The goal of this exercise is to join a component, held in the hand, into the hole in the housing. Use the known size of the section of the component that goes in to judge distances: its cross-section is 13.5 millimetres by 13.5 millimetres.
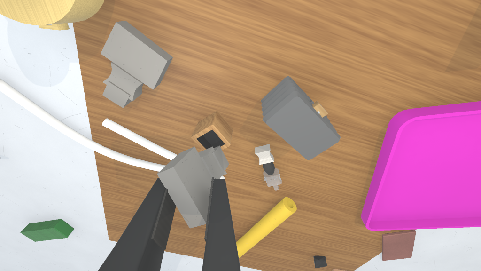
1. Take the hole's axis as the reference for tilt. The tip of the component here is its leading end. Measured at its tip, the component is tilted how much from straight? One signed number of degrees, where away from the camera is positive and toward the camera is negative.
+13°

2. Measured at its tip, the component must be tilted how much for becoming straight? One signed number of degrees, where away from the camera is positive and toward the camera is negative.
-13°

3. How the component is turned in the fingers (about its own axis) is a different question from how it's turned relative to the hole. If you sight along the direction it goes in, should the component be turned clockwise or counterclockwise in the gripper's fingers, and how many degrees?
Clockwise, 27 degrees

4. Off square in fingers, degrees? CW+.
-27°

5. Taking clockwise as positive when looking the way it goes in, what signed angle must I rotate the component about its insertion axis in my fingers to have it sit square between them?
27°

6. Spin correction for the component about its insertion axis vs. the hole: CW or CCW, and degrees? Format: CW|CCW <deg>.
CCW 5

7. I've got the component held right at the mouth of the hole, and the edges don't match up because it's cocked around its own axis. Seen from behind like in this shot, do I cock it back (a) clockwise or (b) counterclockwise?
b

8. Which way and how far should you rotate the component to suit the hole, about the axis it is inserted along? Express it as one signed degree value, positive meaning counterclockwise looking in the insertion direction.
+5°

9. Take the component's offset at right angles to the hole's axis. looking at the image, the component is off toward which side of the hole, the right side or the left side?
the right side

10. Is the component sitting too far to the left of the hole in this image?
No

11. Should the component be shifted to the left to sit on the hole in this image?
Yes

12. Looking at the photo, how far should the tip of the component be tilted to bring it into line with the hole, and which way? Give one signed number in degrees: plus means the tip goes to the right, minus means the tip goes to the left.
-14°

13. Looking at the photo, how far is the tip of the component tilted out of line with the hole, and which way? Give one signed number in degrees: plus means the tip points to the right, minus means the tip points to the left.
14°

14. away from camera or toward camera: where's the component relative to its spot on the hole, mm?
away from camera, 5.9 mm

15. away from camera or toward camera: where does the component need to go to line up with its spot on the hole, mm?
toward camera, 5.9 mm
